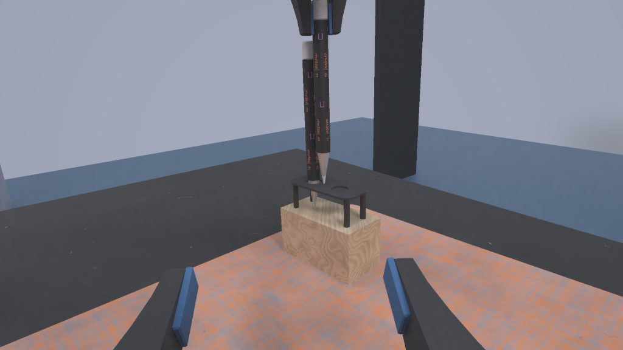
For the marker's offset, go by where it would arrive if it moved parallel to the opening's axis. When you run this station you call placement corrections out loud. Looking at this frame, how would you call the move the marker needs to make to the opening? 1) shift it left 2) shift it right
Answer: 2
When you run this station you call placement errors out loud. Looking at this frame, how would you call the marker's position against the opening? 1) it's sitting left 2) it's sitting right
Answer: 1
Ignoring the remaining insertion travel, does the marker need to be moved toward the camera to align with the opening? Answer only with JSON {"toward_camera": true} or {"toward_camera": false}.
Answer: {"toward_camera": true}
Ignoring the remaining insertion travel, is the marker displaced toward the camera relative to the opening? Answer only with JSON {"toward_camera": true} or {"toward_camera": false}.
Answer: {"toward_camera": false}
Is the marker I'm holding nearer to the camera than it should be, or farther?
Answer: It's farther than it should be.
